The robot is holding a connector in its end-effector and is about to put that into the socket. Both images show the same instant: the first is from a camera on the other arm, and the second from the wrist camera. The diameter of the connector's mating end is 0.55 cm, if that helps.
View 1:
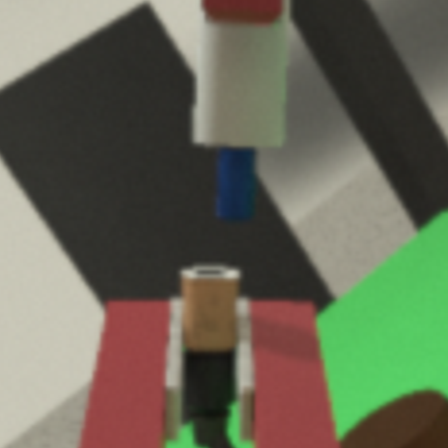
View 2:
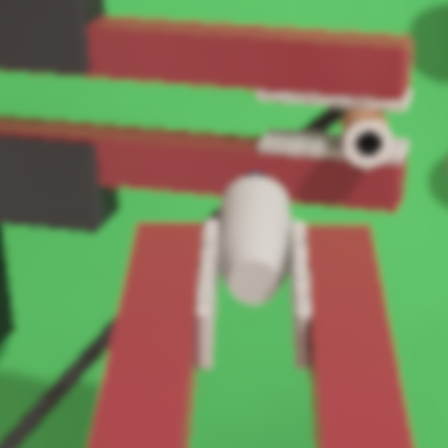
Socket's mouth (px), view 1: (210, 273)
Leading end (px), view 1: (235, 221)
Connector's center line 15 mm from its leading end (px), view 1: (239, 114)
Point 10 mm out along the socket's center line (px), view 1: (211, 213)
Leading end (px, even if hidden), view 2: (255, 183)
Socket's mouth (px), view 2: (368, 143)
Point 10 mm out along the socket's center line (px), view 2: (373, 162)
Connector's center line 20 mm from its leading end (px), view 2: (254, 229)
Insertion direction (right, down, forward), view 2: [-0.04, -0.45, 0.89]
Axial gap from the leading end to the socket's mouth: 11.7 mm
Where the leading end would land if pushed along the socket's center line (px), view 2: (255, 161)
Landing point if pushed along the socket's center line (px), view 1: (234, 300)
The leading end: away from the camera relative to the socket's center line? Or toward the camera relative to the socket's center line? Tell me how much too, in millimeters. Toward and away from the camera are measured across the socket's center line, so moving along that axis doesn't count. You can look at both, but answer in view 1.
22.5 mm toward
